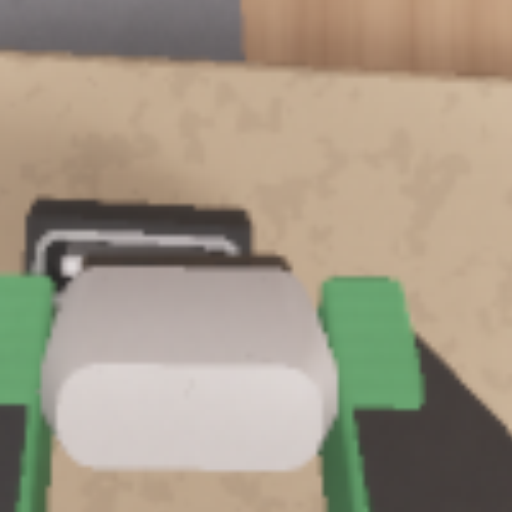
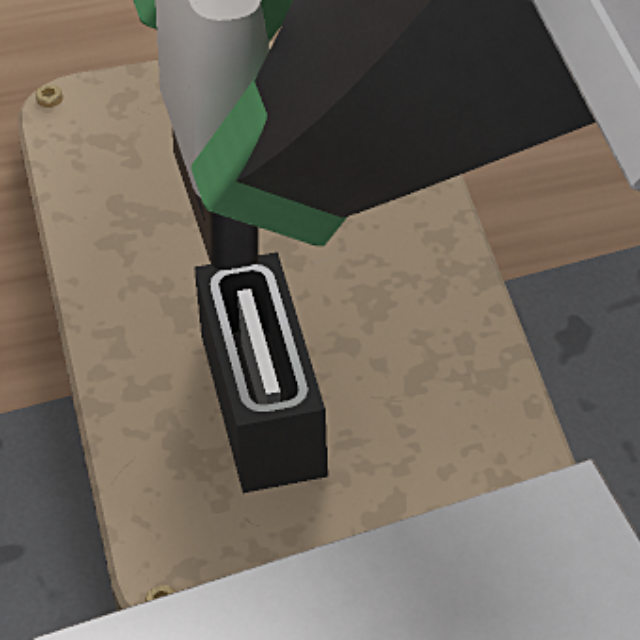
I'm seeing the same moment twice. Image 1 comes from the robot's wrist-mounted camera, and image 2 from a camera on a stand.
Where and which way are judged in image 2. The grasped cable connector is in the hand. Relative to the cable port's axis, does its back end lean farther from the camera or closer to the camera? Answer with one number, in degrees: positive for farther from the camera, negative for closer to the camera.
-1

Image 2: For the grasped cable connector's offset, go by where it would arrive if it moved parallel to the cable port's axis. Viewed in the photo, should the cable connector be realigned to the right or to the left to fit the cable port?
Right

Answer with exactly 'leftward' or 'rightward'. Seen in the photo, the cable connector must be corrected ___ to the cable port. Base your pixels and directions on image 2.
rightward

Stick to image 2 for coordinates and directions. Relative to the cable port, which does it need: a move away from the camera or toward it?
toward

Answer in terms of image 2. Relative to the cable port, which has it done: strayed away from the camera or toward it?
away

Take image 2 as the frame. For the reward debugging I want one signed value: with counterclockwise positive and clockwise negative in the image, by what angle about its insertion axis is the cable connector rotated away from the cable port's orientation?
2°

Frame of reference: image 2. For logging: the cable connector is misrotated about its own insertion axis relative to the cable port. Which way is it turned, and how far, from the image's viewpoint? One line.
counterclockwise 2 degrees

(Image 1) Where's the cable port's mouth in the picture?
[138, 270]

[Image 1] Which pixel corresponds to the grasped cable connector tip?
[185, 281]

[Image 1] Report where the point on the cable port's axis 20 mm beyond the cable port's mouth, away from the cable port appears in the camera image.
[136, 314]

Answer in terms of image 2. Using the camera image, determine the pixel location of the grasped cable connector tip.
[215, 203]

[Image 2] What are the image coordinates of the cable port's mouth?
[257, 336]

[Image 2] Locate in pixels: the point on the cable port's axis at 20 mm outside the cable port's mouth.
[249, 221]

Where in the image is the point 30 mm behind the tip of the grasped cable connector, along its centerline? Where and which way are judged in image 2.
[210, 6]

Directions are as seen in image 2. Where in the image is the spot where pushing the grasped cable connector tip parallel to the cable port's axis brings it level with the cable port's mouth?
[225, 312]

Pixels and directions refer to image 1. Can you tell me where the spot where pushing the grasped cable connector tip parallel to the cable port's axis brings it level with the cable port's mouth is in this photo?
[180, 244]

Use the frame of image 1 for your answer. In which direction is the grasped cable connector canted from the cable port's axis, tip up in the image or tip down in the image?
Up

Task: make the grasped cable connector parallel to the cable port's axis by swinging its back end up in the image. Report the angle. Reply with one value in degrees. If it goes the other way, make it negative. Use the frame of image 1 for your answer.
3
